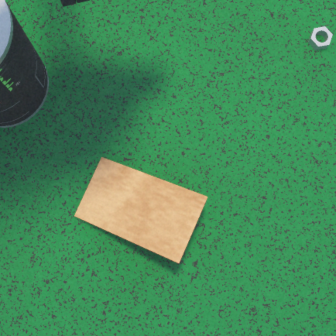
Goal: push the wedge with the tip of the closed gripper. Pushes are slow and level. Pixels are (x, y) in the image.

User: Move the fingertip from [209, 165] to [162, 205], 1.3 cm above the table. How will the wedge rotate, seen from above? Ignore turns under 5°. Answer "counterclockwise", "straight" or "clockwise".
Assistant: straight
